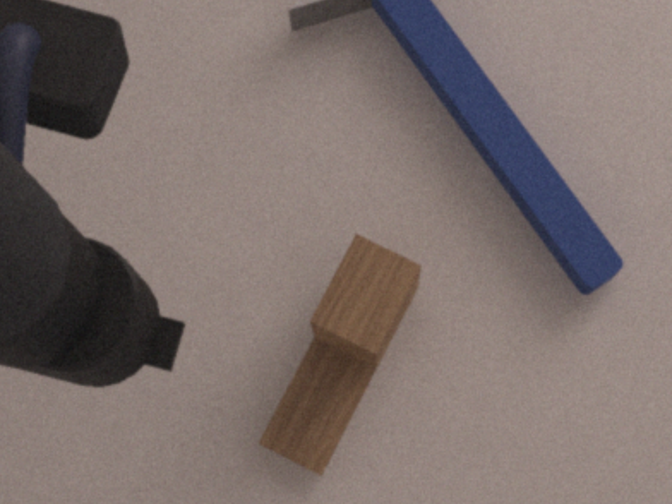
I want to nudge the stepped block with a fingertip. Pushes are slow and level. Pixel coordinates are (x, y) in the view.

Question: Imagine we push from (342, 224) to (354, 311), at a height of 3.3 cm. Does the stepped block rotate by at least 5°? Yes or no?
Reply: Yes
